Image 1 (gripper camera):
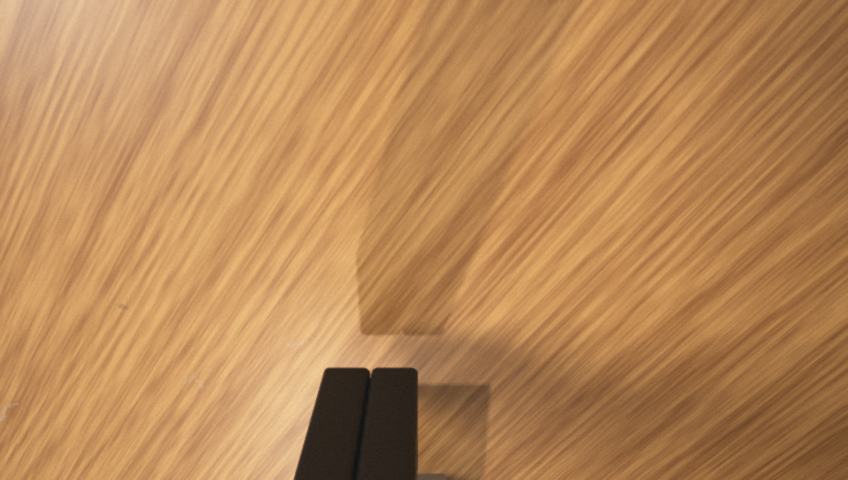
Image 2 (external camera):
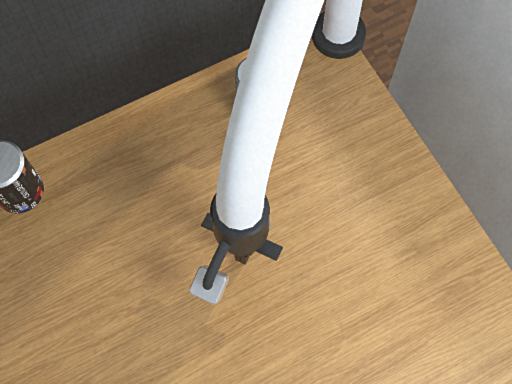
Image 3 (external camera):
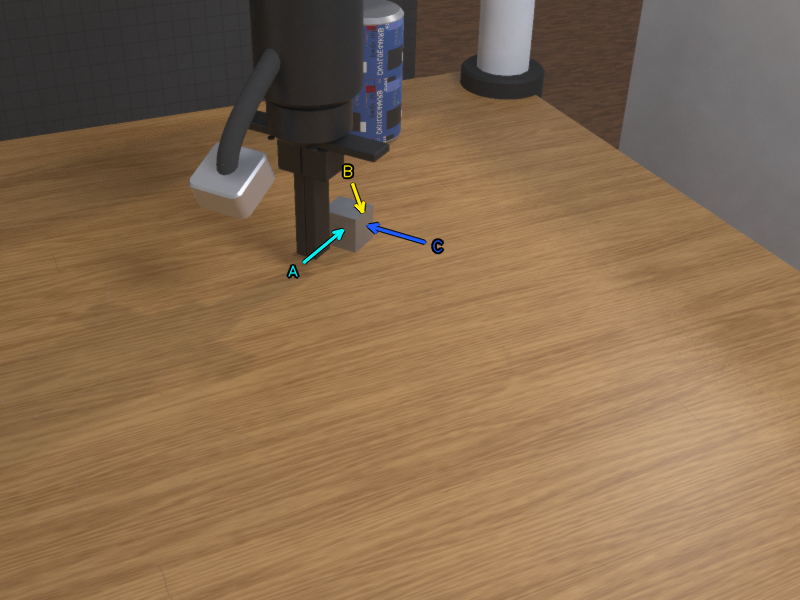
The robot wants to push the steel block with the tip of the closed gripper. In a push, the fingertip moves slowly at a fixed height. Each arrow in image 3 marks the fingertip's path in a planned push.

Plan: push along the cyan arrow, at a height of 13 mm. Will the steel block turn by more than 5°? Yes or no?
No
